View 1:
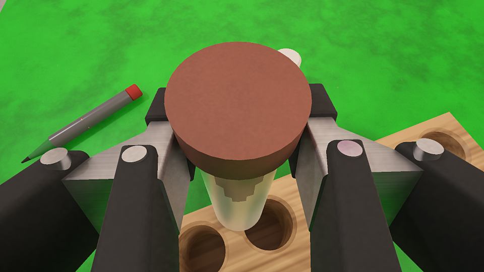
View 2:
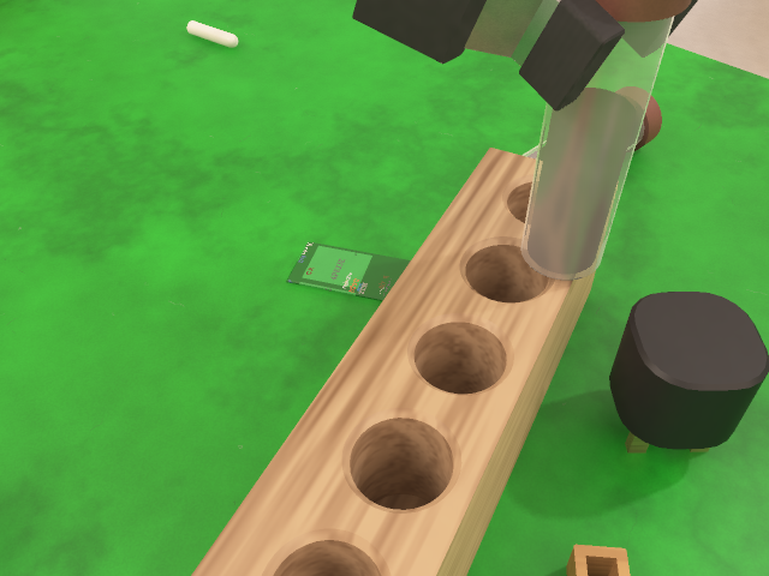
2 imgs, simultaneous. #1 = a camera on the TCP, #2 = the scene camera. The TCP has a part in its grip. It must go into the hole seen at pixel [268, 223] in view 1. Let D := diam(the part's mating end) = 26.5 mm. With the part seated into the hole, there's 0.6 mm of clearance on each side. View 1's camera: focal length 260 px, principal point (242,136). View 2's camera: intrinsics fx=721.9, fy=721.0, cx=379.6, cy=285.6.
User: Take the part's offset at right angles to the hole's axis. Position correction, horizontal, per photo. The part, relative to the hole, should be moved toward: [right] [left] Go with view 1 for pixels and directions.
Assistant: Right
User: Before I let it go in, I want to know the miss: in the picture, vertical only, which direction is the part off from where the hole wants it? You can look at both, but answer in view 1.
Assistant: Up
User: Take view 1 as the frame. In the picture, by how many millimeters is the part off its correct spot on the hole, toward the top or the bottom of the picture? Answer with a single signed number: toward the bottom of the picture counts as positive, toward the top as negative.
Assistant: -8.5 mm
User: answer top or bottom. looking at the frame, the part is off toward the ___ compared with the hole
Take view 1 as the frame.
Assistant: top
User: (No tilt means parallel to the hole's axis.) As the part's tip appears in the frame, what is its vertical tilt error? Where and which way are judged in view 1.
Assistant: Tip tilted down
